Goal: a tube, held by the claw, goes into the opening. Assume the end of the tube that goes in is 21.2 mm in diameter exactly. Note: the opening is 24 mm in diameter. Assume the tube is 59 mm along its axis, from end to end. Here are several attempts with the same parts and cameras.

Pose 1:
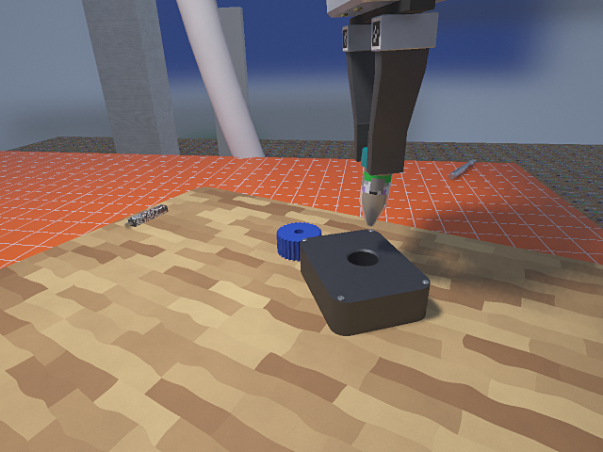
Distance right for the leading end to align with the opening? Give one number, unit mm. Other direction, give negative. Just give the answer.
-3.9
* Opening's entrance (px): [362, 257]
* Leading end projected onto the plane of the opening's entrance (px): [368, 252]

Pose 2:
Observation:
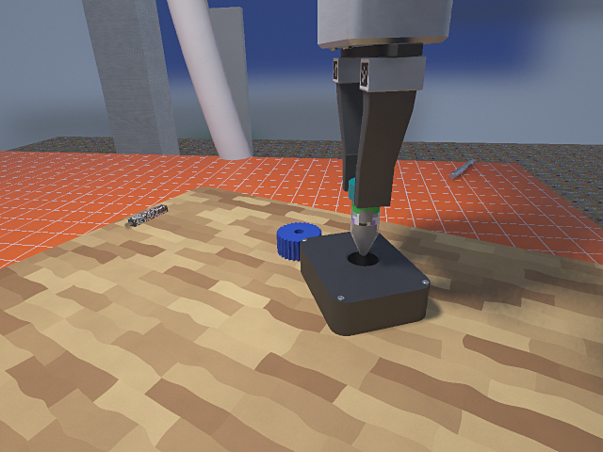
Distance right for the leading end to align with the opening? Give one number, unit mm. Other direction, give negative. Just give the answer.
-0.1
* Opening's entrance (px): [362, 257]
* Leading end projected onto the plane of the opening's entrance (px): [363, 257]

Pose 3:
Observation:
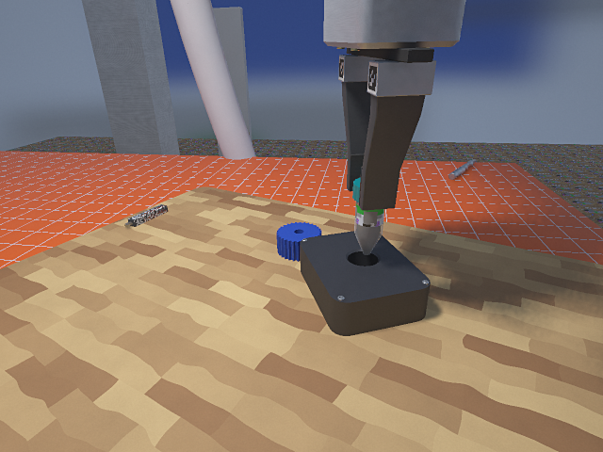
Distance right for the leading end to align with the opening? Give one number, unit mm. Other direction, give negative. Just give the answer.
-2.6
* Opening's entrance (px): [362, 257]
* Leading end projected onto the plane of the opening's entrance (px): [366, 256]

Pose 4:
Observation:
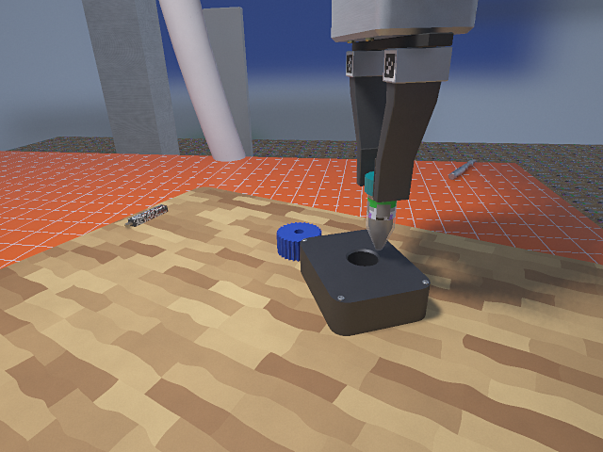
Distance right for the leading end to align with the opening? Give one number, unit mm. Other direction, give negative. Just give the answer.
-11.6
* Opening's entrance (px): [362, 257]
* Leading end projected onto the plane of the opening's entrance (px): [378, 256]

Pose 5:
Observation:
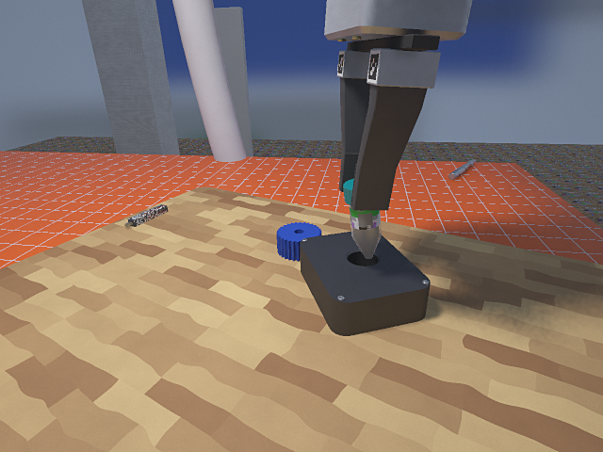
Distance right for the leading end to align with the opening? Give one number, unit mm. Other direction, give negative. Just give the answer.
-4.2
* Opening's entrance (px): [362, 257]
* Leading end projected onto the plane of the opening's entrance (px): [368, 265]

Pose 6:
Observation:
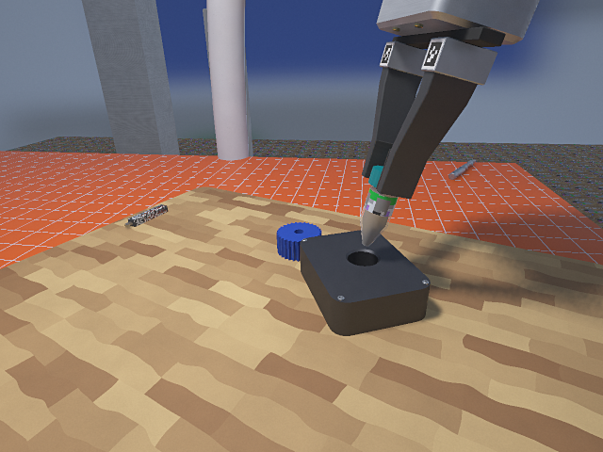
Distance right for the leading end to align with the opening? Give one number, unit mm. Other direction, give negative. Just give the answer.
-1.6
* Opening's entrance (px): [362, 257]
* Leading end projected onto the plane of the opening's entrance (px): [364, 259]

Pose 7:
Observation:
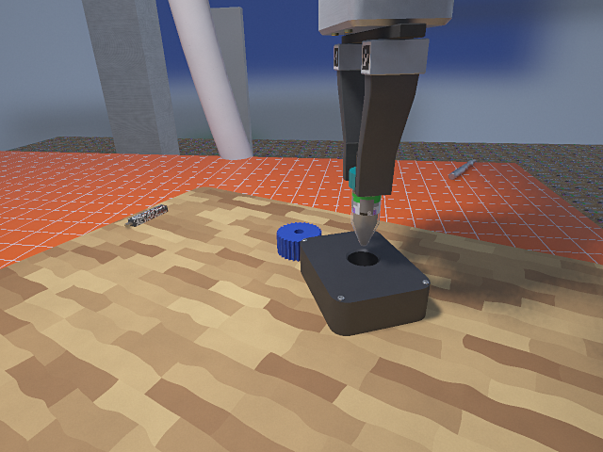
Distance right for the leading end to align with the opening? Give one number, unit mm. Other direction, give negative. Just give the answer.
0.0
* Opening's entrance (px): [362, 257]
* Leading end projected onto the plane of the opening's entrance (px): [362, 257]
